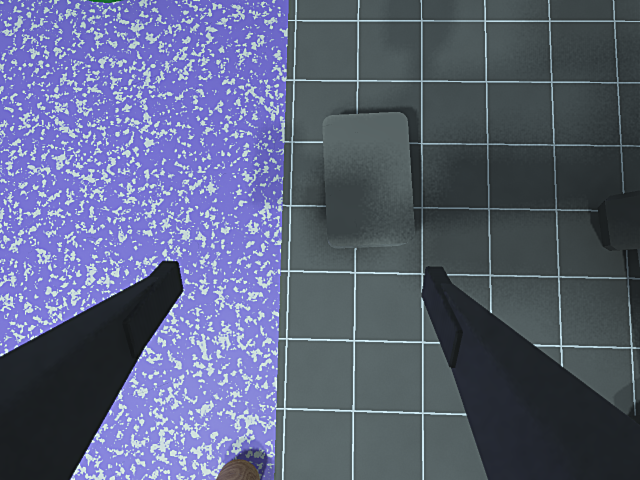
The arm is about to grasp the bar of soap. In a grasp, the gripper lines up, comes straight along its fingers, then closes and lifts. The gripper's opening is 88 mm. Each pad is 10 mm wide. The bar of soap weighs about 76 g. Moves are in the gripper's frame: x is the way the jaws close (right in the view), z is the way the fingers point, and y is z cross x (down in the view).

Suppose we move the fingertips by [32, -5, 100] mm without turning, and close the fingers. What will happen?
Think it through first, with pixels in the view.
Open fingertips: [295, 186] and [440, 188]
Their height above the table: 18 mm
Way in: clear.
The fingers overlap it by 9 mm from their tips.
Width at the pads: 52 mm
Once gripped, the pads press on it head-on.
Weight: about 76 g
Center of mass: [365, 182]
The pads can hold that.
Answer: It's held firmly, and lifts cleanly.
